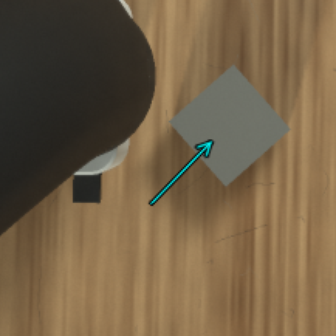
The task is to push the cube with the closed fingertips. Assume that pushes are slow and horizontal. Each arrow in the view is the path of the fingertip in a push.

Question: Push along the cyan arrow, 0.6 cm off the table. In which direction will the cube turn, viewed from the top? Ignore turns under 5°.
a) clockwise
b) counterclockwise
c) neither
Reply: c
